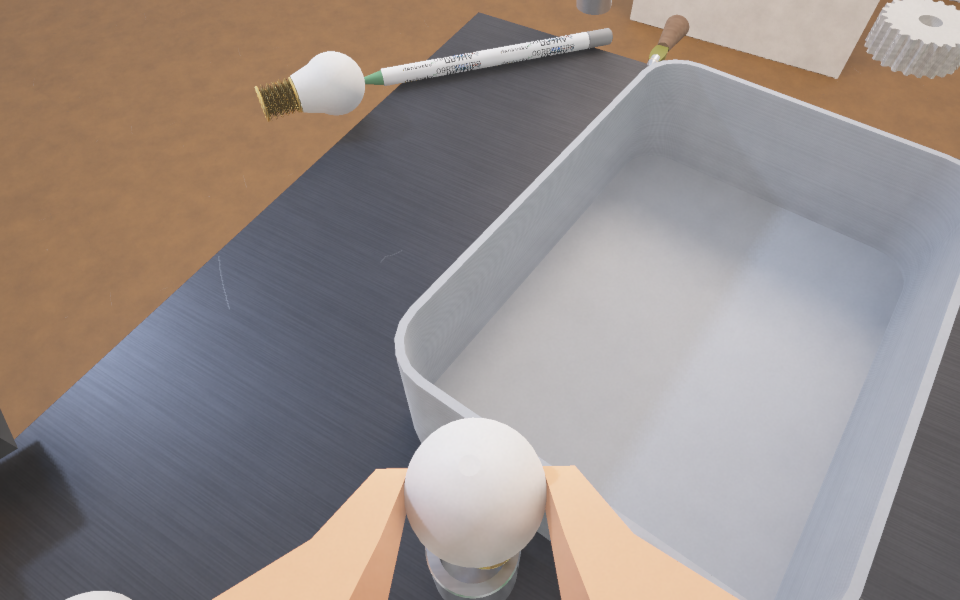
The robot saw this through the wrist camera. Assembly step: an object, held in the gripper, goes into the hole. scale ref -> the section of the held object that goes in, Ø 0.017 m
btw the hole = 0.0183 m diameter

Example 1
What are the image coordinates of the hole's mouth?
(473, 545)
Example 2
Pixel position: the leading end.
(486, 535)
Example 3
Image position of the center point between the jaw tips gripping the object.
(476, 478)
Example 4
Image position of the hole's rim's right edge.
(508, 544)
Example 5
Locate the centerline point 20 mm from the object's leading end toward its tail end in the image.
(480, 512)
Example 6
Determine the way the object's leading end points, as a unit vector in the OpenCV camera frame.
[0.06, 0.58, 0.81]
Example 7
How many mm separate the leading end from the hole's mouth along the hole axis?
Can't tell exactly when looking along the axis: probably 1 to 19 mm. A look from the side would settle it.
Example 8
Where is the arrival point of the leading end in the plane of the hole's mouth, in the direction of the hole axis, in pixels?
(486, 540)
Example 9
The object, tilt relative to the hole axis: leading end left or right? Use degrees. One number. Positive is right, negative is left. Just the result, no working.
3
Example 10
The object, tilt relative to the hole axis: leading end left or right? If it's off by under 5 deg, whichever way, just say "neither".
neither
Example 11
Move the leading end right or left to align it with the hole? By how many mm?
Left, 3.5 mm
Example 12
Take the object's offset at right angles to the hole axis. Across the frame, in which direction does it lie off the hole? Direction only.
right
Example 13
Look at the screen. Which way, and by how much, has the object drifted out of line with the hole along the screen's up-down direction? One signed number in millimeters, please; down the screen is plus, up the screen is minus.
-1.1 mm
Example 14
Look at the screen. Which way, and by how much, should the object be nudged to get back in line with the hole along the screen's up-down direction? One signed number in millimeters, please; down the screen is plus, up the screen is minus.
+1.1 mm
